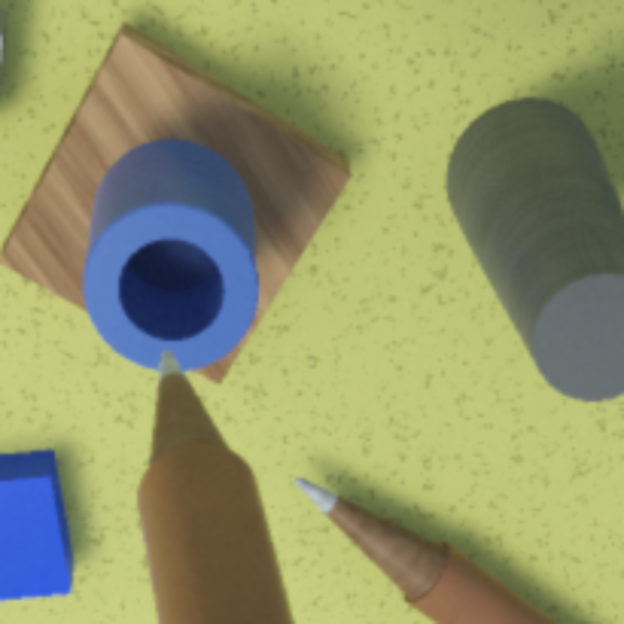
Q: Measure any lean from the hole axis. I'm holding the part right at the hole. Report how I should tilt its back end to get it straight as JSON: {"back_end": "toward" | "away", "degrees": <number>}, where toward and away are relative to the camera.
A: {"back_end": "toward", "degrees": 7}

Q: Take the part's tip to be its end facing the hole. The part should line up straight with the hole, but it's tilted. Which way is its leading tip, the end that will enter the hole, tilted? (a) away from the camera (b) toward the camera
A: b

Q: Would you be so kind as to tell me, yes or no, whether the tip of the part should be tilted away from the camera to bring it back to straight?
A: Yes

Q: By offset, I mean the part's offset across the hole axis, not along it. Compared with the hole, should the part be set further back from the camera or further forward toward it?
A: Further back

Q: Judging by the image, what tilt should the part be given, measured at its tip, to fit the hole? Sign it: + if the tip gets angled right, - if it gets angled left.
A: 7°

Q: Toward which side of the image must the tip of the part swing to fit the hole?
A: Right
